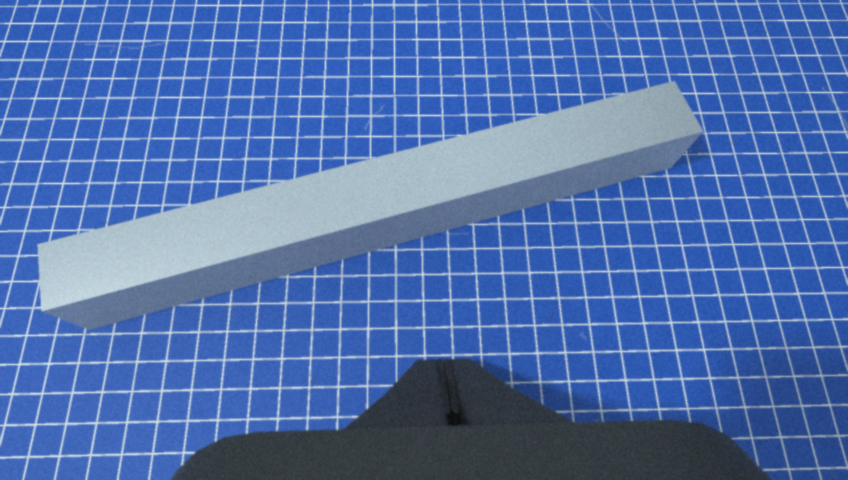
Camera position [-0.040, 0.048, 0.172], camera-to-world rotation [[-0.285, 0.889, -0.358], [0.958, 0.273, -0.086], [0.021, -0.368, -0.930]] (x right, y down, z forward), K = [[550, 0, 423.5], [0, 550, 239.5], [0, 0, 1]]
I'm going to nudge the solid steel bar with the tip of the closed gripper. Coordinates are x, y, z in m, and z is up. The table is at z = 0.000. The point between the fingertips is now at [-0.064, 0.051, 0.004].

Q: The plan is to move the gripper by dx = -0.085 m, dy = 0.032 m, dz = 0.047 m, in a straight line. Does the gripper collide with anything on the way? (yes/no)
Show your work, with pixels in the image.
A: Path of the gripper's tip: [443, 376] to [654, 79]
Height above the table: 0.004 m to 0.051 m
Nothing is in the way.
Answer: no
